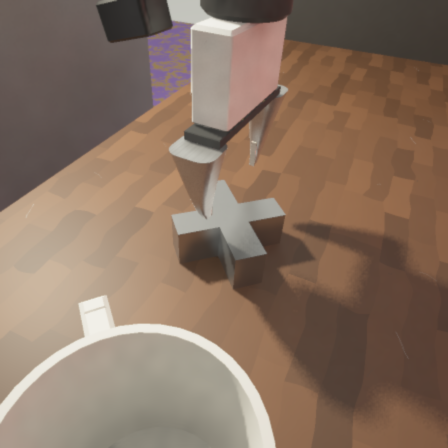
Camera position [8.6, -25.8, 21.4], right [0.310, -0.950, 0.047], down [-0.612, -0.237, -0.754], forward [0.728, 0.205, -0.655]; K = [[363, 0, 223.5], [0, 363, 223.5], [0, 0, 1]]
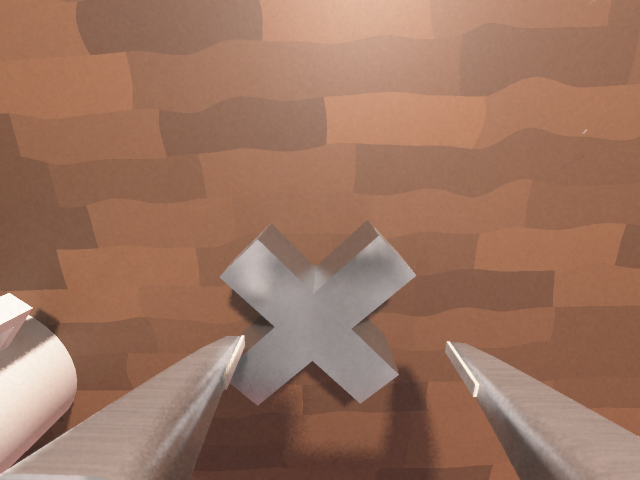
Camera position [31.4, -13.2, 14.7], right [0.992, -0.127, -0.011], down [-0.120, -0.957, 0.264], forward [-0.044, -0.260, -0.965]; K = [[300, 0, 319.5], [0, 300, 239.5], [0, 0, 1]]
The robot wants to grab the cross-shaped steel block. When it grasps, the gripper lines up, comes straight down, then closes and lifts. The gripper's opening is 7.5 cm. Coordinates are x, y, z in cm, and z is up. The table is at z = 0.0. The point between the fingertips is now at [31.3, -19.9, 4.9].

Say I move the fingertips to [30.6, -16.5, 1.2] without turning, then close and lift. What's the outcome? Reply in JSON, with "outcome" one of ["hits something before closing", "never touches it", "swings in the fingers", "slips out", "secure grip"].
{"outcome": "slips out"}

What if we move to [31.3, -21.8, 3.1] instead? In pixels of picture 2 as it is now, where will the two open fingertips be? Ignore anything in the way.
[263, 354] and [430, 359]
